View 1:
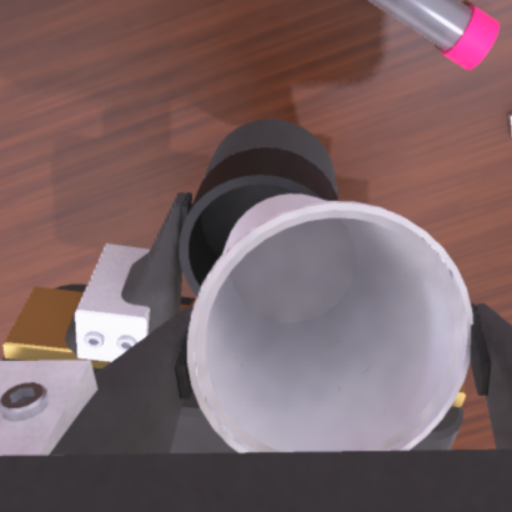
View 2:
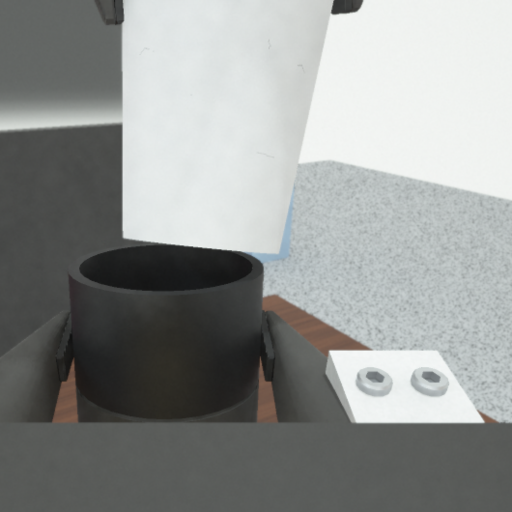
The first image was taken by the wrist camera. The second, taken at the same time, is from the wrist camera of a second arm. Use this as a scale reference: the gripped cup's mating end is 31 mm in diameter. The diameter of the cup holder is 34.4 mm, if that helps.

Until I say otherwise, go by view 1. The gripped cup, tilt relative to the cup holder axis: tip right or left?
left

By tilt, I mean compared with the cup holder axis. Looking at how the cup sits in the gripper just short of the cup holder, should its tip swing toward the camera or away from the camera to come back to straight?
Its tip should swing 11° toward the camera.

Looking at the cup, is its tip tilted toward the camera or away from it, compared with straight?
away

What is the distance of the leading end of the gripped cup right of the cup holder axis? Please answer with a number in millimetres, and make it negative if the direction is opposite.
+7
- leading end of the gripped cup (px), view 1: (292, 260)
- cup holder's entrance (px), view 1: (263, 254)
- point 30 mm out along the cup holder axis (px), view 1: (255, 317)
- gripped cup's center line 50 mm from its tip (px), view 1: (330, 334)
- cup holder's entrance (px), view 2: (166, 264)
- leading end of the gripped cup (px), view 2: (200, 245)
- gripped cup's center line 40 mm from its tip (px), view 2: (222, 39)
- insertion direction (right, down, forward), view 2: [0.00, 0.96, 0.29]
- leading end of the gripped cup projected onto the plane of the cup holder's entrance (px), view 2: (200, 263)
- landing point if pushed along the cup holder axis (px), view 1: (293, 254)
